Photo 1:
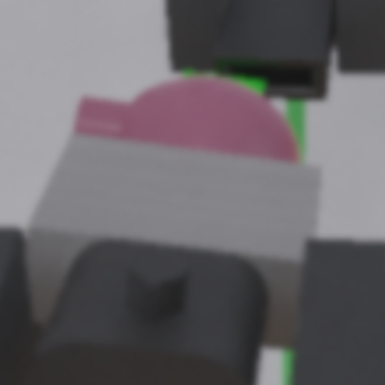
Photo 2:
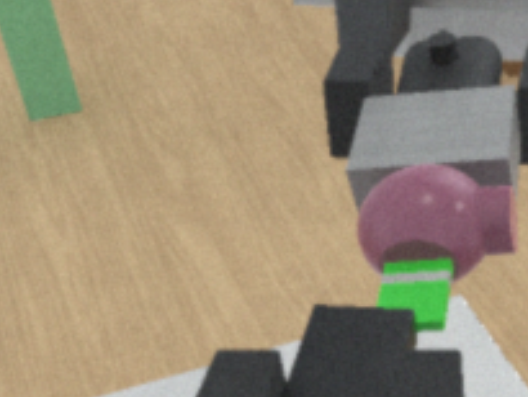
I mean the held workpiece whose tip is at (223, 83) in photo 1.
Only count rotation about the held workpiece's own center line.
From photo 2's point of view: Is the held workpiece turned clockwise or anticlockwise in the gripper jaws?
anticlockwise
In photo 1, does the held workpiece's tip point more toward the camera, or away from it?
away
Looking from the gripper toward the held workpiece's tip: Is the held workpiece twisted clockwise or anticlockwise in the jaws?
clockwise
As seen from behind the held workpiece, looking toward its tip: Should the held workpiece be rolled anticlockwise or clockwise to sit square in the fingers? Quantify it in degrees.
7° anticlockwise
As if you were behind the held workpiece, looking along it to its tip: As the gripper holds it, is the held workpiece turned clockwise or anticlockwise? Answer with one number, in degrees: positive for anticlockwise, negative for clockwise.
-7
